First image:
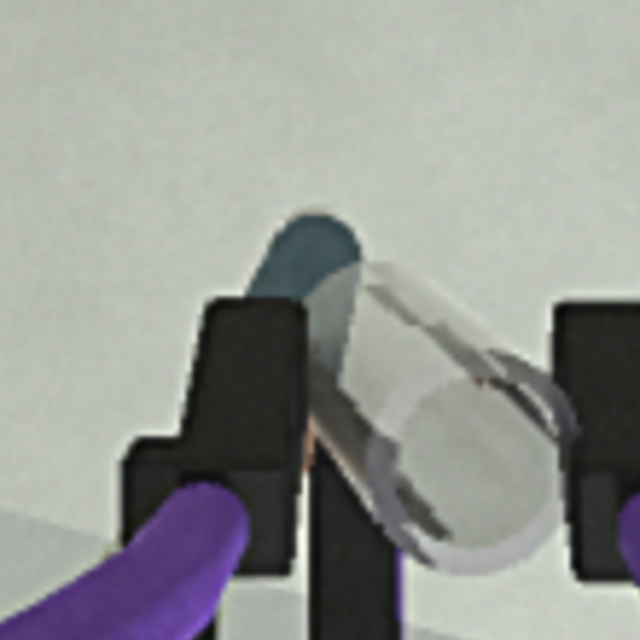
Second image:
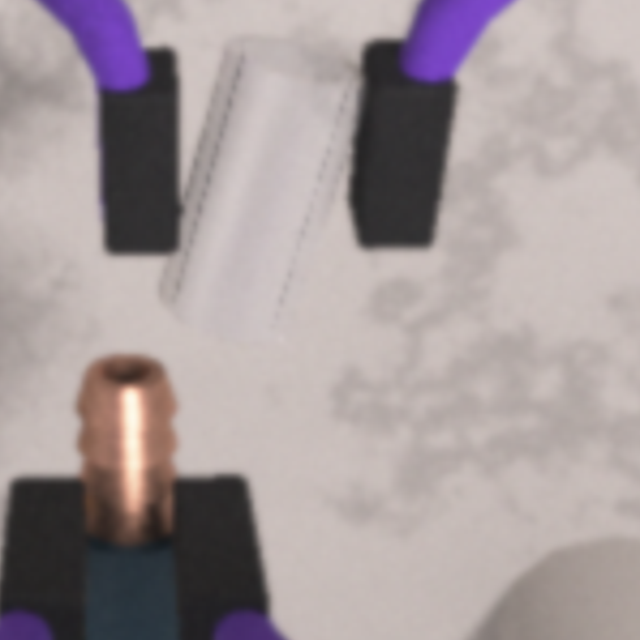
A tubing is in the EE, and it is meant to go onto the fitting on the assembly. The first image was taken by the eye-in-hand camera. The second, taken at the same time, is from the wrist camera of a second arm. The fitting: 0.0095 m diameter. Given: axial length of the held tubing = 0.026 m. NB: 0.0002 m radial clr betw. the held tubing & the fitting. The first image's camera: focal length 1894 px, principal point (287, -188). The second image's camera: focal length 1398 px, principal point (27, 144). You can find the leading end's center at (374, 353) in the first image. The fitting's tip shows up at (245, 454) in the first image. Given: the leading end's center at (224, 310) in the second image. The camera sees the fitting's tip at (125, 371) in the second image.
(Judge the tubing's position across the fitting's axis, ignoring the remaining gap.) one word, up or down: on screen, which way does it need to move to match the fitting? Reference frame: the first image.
down

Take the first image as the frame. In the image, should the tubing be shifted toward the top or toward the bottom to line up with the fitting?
Toward the bottom

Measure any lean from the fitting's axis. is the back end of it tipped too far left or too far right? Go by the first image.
right

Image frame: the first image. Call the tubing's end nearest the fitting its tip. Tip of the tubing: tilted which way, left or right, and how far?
15° to the left

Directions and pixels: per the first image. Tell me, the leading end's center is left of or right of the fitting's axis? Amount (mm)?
Right, 9.5 mm

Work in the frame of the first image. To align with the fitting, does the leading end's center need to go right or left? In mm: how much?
Left, 9.5 mm
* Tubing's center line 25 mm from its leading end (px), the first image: (472, 459)
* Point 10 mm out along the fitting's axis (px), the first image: (231, 493)
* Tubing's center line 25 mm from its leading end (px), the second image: (296, 66)
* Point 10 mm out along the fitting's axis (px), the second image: (122, 269)
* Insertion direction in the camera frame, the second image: [0.04, 0.95, 0.30]
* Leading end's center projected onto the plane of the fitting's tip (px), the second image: (224, 332)
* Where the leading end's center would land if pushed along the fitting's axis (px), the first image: (375, 346)
